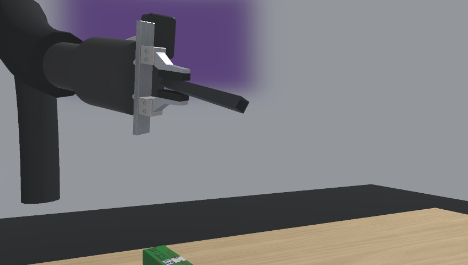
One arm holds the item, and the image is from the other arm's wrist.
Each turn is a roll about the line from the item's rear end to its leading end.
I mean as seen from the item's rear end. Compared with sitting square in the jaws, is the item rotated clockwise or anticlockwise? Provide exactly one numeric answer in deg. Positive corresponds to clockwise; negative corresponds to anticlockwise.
-27

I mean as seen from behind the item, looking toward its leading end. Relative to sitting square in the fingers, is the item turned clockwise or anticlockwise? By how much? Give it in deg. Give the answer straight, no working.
Anticlockwise, 27°

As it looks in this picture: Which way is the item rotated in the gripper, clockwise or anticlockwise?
Clockwise

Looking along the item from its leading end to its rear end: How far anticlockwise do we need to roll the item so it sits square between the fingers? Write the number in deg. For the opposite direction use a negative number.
+27
